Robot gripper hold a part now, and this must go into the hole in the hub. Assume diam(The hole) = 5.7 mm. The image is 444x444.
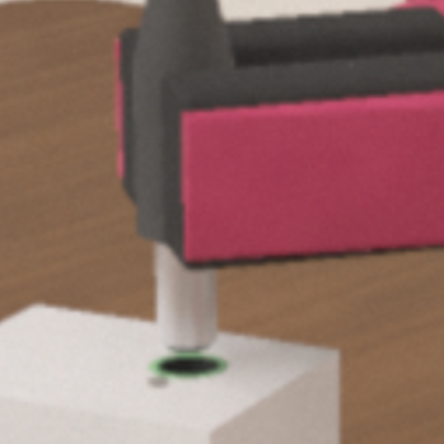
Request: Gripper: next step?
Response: It's lined up and straight, so push it straight in.
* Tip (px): (187, 346)
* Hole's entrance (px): (188, 366)
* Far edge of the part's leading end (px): (187, 340)
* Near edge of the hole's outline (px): (188, 376)
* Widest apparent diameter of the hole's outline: 62 px
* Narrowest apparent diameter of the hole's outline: 20 px
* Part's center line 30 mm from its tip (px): (182, 20)
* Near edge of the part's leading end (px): (187, 353)
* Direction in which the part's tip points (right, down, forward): [0.03, 0.90, 0.43]
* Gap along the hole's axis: 2 mm
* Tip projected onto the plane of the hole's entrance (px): (188, 366)
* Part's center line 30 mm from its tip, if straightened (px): (182, 20)
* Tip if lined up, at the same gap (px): (188, 346)
